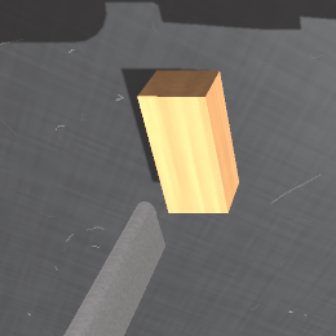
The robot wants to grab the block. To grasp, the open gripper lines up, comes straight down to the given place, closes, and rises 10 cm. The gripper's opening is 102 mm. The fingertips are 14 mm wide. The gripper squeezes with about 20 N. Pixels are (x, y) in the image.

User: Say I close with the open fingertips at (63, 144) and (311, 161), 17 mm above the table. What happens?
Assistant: It's held firmly, and lifts cleanly.
